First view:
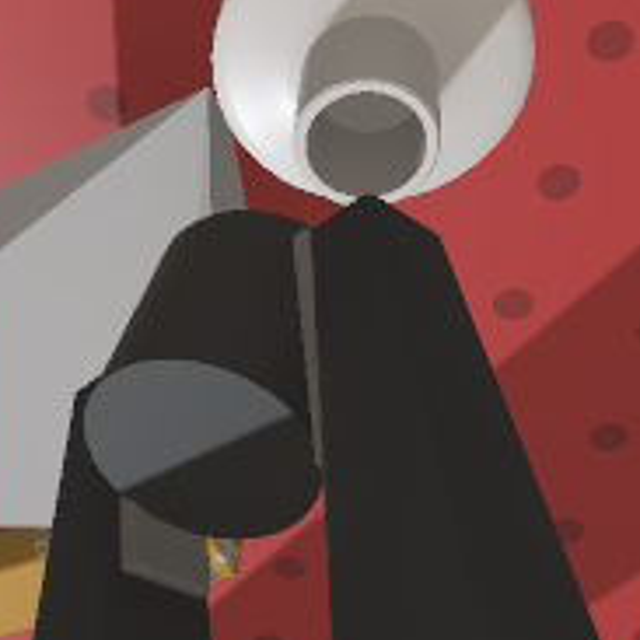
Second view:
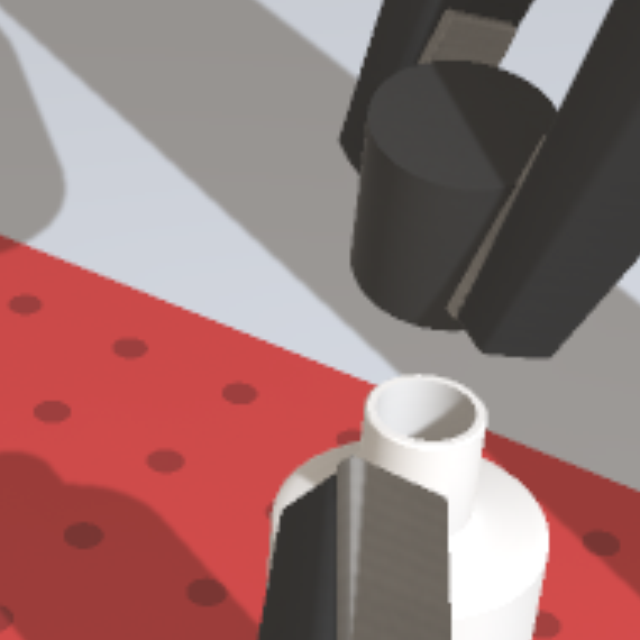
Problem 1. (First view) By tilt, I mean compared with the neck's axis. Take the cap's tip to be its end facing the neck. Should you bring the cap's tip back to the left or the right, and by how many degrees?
The left, 10.3°
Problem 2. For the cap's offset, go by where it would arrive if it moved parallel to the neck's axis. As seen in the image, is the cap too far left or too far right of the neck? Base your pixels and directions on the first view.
Too far left
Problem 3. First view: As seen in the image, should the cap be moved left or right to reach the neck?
Right
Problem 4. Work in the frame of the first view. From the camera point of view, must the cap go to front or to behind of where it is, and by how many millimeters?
To front, 1.7 mm
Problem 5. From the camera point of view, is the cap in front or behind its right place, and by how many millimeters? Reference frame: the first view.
Behind, 1.7 mm
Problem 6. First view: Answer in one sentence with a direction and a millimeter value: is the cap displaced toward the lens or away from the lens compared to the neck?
It is displaced 1.7 mm away from the lens.
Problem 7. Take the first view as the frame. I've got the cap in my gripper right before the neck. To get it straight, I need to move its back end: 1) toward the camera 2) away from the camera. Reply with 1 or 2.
1
